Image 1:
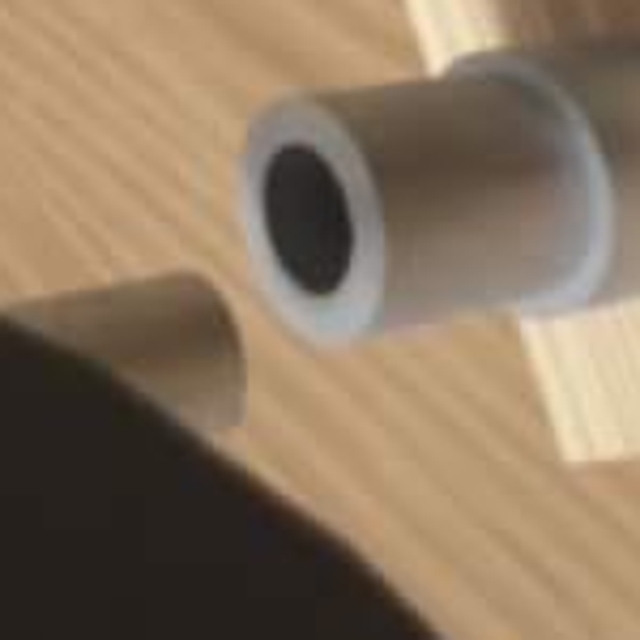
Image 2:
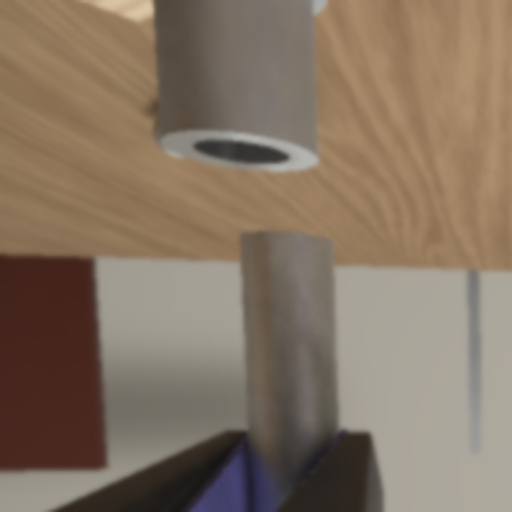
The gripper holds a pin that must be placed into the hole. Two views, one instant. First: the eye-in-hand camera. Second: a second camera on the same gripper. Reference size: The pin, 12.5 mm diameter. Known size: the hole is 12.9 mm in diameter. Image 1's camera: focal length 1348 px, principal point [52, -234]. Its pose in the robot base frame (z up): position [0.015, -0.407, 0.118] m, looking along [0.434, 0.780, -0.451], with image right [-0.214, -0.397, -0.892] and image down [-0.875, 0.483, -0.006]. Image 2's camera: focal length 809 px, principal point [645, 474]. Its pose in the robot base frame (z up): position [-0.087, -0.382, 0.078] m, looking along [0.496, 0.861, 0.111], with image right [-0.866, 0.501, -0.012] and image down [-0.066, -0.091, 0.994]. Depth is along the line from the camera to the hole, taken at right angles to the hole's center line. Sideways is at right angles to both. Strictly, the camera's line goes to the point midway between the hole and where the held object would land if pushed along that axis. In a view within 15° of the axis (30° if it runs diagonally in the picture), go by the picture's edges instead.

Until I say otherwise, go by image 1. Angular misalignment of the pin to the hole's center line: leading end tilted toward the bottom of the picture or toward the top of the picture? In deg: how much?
0.0°
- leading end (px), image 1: [201, 351]
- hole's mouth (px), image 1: [305, 218]
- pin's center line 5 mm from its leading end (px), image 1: [148, 363]
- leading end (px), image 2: [287, 238]
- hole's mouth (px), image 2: [242, 152]
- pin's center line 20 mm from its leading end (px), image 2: [292, 378]
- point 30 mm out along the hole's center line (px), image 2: [251, 358]
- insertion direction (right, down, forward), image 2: [0.01, -0.99, -0.11]
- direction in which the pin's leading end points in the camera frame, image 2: [0.01, -0.99, -0.11]
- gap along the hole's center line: 12.9 mm
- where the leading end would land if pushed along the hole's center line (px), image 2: [284, 146]
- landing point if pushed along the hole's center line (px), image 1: [330, 322]
